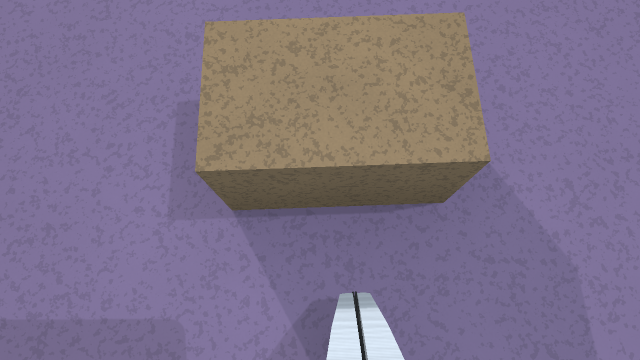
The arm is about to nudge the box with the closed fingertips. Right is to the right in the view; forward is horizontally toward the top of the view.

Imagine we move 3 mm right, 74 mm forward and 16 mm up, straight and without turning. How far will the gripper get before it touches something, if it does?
About 34 mm

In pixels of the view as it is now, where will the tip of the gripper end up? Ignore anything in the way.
[359, 80]

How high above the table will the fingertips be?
30 mm

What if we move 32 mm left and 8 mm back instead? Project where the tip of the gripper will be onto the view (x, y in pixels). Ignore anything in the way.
[256, 326]
